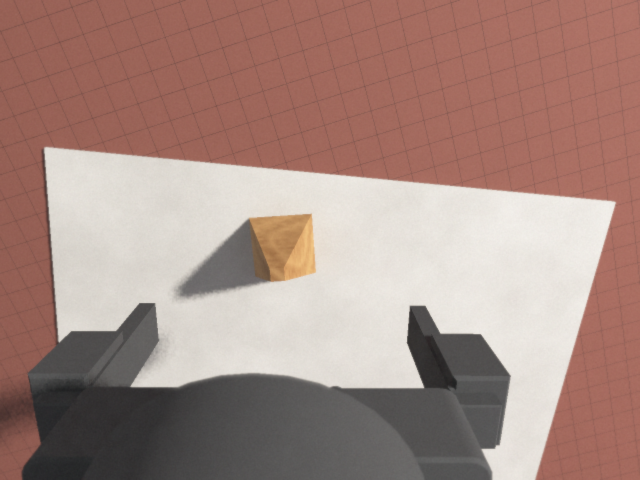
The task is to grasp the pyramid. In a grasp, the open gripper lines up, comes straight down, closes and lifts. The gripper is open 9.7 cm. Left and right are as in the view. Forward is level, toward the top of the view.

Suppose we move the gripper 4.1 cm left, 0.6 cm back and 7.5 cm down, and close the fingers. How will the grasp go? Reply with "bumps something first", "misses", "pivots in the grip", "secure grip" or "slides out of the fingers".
secure grip

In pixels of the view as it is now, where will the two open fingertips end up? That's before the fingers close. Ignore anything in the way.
[126, 267] and [305, 269]

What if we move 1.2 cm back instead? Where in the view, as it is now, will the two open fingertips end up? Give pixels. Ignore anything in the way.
[159, 349] and [405, 351]

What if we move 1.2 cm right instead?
[189, 321] and [439, 323]

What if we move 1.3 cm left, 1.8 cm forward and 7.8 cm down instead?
[176, 223] and [357, 225]

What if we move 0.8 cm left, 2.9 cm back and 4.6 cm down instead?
[177, 331] and [371, 332]

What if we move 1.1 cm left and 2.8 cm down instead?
[152, 293] and [370, 295]

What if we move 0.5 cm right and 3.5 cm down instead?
[192, 285] and [402, 287]

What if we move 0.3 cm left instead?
[150, 321] and [400, 323]
